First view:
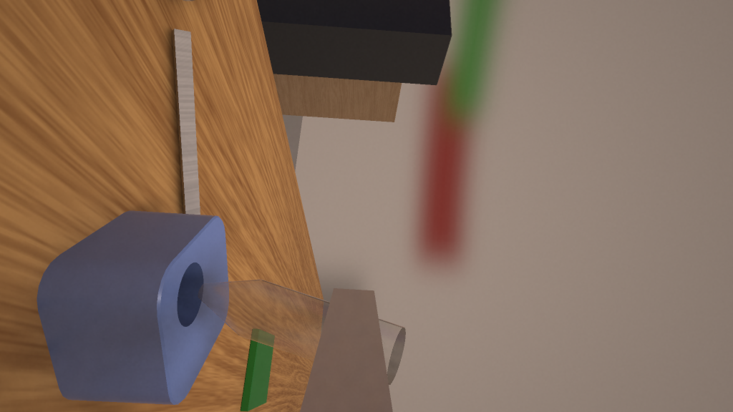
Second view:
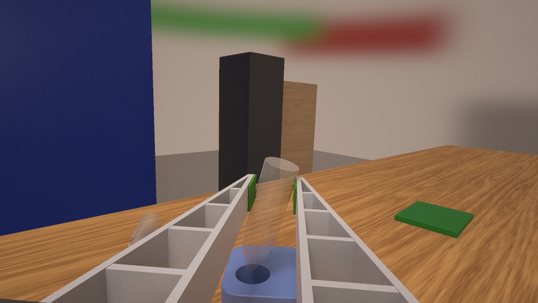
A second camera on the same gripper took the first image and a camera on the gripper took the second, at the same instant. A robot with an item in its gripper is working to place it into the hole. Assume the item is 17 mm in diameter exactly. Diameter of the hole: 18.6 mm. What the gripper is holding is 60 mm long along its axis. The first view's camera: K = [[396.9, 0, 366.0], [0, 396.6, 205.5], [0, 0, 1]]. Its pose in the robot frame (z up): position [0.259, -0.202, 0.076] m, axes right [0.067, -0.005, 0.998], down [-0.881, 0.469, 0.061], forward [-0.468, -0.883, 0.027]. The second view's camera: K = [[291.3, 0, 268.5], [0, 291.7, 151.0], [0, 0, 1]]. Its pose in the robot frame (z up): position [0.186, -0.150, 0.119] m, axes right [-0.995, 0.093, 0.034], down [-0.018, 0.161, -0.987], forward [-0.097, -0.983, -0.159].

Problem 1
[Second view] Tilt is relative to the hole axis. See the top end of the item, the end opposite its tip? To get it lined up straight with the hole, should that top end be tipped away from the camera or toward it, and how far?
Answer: Away from the camera, 7 degrees.
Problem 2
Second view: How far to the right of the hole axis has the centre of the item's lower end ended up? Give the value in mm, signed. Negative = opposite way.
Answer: -1.4
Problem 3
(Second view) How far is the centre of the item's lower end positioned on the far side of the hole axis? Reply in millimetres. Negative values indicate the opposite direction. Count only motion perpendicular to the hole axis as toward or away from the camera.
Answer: 0.1
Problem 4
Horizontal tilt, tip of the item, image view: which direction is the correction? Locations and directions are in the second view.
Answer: Right
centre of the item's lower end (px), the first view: (201, 290)
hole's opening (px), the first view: (191, 294)
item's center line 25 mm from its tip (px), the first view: (282, 317)
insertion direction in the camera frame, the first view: [-1.00, -0.06, -0.03]
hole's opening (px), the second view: (252, 273)
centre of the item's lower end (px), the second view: (250, 268)
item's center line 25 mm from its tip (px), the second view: (262, 227)
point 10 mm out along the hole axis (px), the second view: (253, 256)
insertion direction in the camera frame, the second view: [-0.03, 0.99, 0.16]
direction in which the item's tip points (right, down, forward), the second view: [-0.27, 0.93, 0.27]
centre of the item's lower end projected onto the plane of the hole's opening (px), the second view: (250, 273)
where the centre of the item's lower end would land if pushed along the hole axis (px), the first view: (190, 289)
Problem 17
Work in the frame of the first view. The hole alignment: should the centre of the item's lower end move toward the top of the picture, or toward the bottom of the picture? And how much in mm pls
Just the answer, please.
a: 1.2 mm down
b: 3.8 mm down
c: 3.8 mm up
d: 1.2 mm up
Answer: a
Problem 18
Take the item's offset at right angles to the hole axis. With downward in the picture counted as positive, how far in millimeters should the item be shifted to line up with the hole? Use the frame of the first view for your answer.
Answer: +1.2 mm
